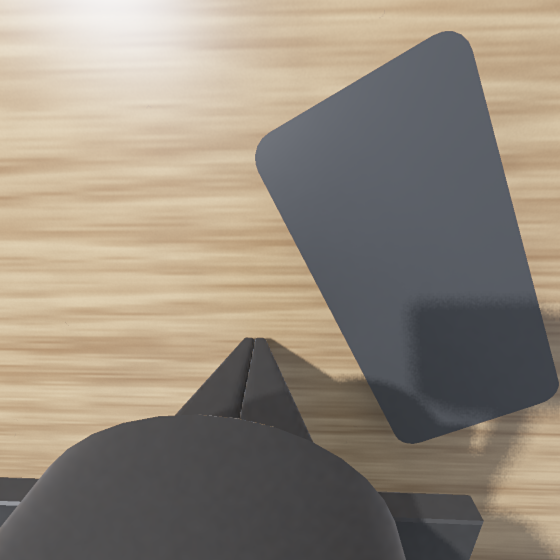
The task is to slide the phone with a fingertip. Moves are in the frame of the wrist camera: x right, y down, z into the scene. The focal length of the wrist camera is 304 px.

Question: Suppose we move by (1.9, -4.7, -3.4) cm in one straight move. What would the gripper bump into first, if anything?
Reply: Nothing
